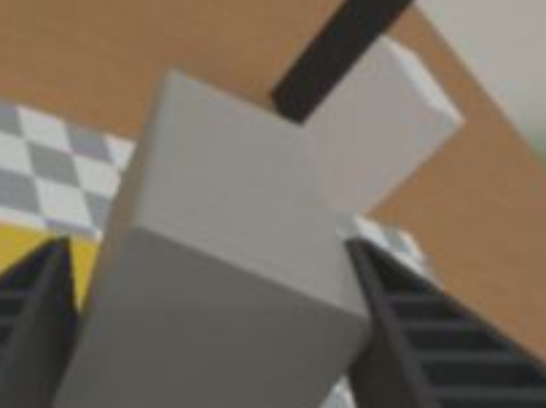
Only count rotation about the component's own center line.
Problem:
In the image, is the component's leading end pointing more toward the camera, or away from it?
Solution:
away
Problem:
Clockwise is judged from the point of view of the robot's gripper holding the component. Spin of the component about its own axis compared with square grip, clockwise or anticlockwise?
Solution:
clockwise
